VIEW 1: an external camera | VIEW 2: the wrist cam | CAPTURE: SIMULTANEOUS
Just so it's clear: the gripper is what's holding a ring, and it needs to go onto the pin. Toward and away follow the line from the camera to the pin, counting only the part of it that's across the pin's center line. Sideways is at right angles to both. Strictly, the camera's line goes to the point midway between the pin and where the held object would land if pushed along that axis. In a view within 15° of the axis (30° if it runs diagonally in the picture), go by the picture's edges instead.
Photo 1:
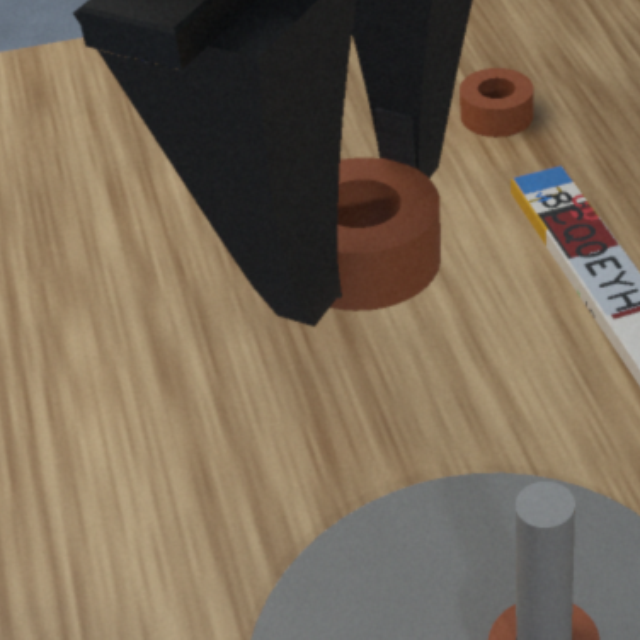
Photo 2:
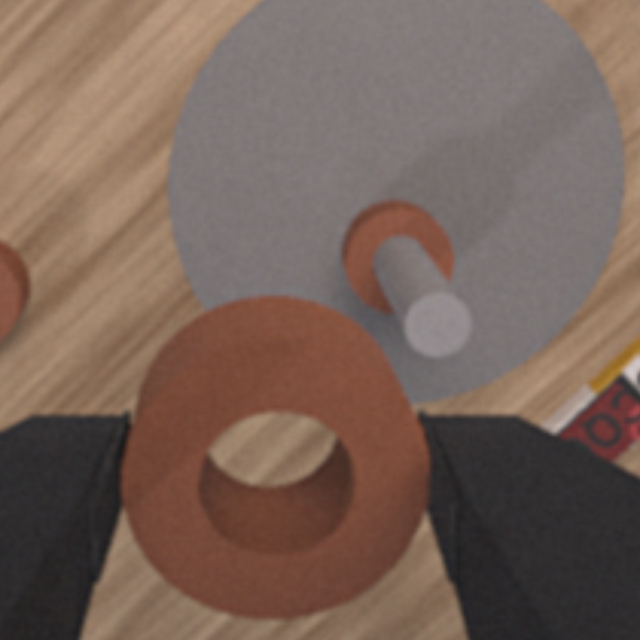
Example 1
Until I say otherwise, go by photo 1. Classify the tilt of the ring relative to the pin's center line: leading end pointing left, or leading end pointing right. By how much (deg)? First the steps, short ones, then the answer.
Leading end at [363, 261]
10 mm back along its center line: [360, 213]
If it were straight, that would be at [359, 214]
The difference has a component of 1.5 px right
At about 6.2 px/mm, that's 1.5 / 6.2 = 0.2 mm
Its rear end leans asin(0.2 / 10) = 1° that way, so its leading end points left
Answer: 1 deg left
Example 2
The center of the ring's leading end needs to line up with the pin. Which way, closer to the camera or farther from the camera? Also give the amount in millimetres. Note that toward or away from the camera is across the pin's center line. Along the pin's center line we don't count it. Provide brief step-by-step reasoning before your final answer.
Photo 1: leading end at [363, 261], pin at [545, 504]
Photo 2: leading end at [270, 423], pin at [438, 325]
Let g be the gap along the axis, d the offset away from photo 1's camera, and s the offset to the right in photo 1
s ≈ -32.3 mm
In photo 1 it looks 39.3 mm out along the axis: 0.66 g + 0.75 d + 0.05 s = 39.3
In photo 2 it looks -18.5 mm across the axis (right is positive): 1.0 d - 0.09 s = -18.5
Solving: g = 86.3 mm, d = -21.4 mm
Answer: 21.4 mm farther
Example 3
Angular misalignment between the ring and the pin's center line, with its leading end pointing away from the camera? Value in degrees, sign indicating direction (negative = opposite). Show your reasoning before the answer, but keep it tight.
Leading end at [363, 261]
10 mm back along its center line: [360, 213]
If it were straight, that would be at [359, 214]
The difference has a component of 0.8 px farther from the camera
At about 3.83 px/mm, that's 0.8 / 3.83 = 0.2 mm
Its rear end leans asin(0.2 / 10) = 1° that way, so its leading end points closer to the camera
Answer: -1
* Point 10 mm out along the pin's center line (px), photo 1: [545, 471]
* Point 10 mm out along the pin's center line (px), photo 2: [448, 342]
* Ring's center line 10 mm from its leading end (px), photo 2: [276, 473]
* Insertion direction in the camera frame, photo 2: [-0.03, -0.23, 0.97]
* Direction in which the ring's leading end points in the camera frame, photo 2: [-0.06, -0.24, 0.97]
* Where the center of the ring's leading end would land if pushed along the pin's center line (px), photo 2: [260, 227]
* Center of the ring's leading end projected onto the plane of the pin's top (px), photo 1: [389, 596]
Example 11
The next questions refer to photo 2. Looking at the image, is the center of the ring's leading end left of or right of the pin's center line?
Left
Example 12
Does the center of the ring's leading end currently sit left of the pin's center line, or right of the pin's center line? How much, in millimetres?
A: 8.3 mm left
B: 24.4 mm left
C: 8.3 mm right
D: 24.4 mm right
B
